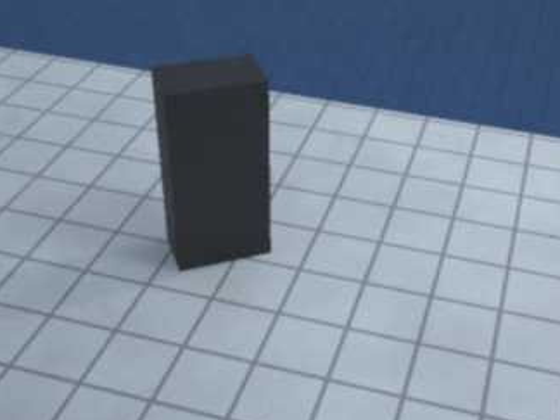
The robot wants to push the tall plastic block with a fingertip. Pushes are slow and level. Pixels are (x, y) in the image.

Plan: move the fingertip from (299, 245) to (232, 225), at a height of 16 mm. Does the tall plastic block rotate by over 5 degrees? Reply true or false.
true
